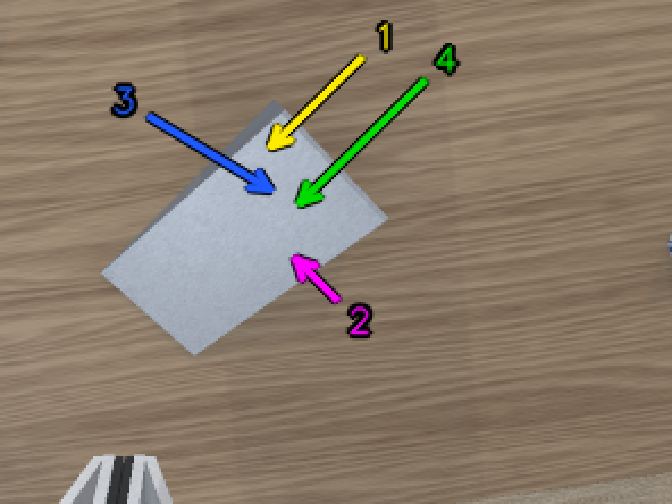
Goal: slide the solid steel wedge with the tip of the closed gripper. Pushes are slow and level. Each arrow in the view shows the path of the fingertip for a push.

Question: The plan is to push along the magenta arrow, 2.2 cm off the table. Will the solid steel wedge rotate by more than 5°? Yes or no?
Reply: No
